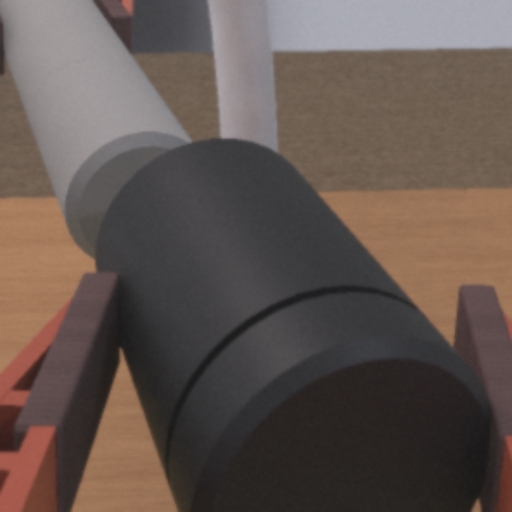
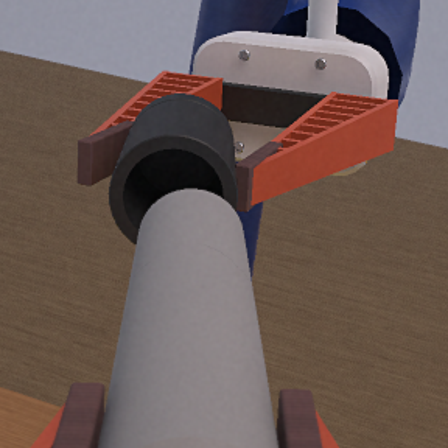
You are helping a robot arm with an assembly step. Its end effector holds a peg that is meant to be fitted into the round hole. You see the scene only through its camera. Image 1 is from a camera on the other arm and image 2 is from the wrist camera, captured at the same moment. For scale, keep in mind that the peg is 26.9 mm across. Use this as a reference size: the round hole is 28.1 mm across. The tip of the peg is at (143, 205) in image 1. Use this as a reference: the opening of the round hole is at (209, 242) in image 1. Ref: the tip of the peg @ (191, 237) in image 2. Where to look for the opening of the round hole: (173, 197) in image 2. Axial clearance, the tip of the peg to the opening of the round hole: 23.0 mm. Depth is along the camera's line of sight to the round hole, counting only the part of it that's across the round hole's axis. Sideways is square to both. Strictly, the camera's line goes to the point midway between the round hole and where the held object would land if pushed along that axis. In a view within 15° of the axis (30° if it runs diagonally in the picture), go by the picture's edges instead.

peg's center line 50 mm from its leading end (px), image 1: (92, 107)
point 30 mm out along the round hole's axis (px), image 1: (167, 170)
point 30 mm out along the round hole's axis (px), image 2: (167, 233)
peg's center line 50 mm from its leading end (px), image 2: (190, 315)
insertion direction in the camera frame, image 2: [-0.06, -0.27, 0.96]
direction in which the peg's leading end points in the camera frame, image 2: [-0.09, -0.24, 0.97]
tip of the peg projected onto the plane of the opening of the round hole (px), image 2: (193, 209)
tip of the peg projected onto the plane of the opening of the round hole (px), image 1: (173, 265)
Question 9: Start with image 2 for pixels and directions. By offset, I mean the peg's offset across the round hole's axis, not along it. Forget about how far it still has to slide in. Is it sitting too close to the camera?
No
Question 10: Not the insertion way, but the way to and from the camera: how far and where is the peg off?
3 mm too far from the camera
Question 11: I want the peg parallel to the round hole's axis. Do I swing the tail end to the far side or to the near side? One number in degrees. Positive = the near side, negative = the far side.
-1
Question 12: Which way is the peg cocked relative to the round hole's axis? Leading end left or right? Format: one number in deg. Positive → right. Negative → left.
-1
